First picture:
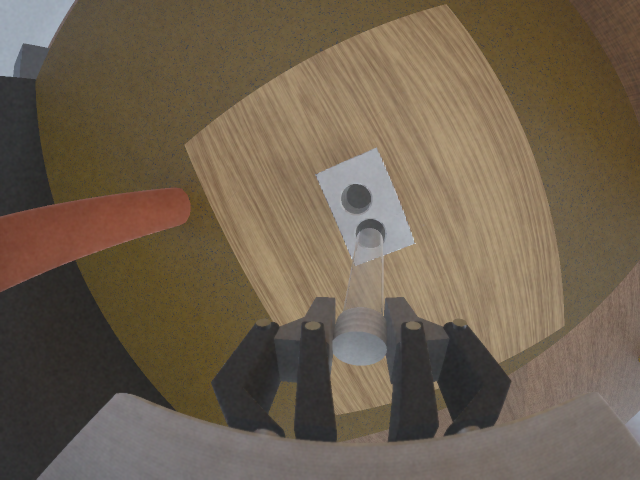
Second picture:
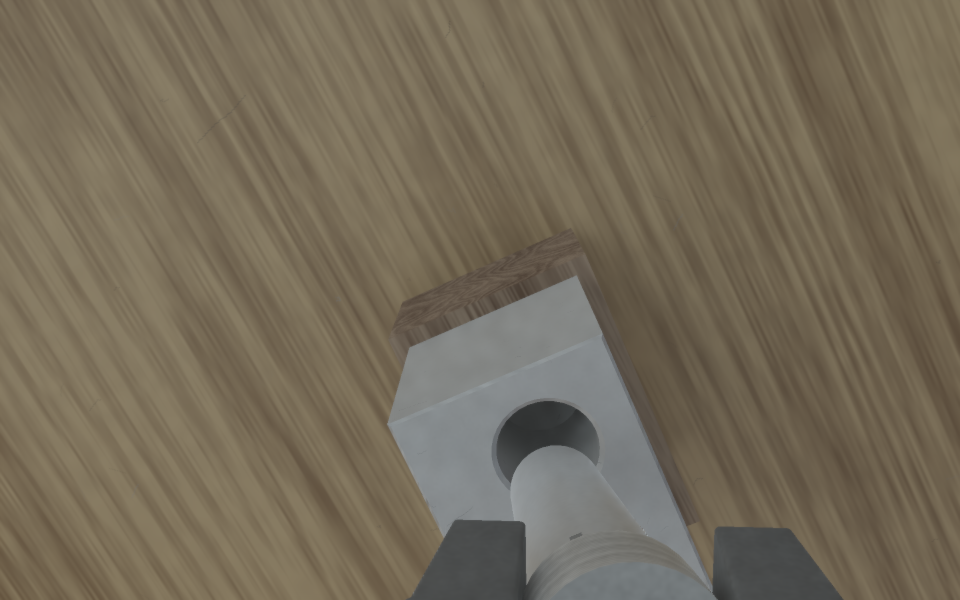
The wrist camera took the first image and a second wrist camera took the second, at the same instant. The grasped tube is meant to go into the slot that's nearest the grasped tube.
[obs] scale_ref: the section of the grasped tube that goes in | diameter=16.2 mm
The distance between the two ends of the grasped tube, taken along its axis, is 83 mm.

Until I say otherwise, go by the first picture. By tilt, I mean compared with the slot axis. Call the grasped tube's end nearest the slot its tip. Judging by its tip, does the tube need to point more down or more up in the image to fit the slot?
down
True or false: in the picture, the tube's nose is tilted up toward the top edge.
True
